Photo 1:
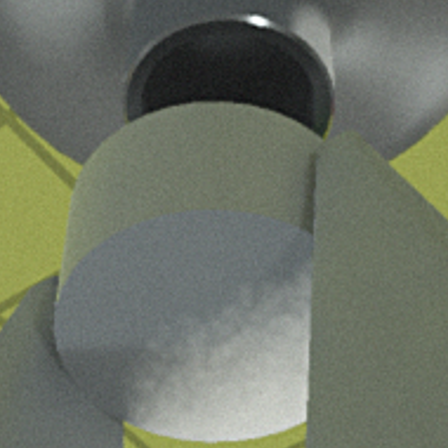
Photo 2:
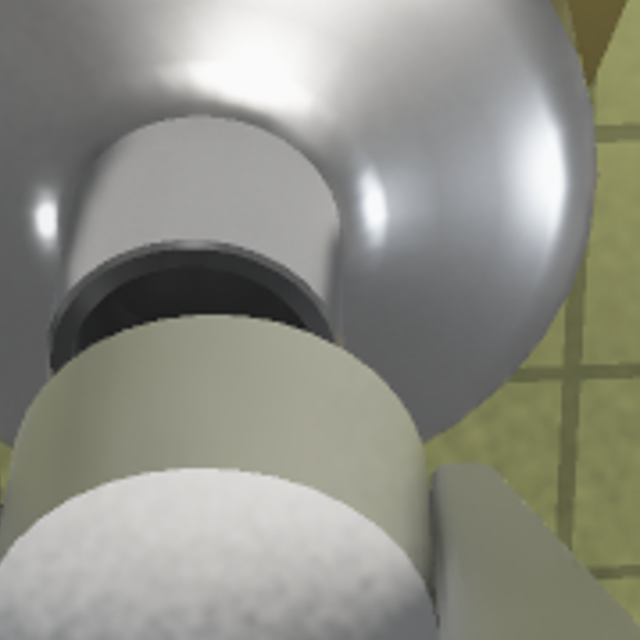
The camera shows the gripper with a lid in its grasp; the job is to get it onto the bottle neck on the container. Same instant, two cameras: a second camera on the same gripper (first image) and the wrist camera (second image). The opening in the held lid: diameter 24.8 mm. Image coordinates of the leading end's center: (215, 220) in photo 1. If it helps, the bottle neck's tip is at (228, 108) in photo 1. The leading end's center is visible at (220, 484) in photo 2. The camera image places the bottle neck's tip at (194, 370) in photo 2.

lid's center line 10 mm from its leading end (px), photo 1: (214, 286)
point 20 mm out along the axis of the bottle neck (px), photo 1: (226, 226)
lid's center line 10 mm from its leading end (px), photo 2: (214, 578)
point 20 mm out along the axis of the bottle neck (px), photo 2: (183, 540)
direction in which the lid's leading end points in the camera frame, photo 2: [0.02, -0.63, 0.78]
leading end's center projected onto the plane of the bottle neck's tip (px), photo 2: (226, 353)
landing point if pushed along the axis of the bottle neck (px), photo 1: (217, 128)
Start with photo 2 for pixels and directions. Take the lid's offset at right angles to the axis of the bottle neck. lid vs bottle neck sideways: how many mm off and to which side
2.3 mm, right
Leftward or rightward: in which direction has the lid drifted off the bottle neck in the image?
Rightward
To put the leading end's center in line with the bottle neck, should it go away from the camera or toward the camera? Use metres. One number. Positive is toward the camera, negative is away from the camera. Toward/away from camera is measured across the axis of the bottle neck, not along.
-0.0018
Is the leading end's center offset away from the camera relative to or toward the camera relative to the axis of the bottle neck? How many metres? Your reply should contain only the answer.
0.0018 m toward
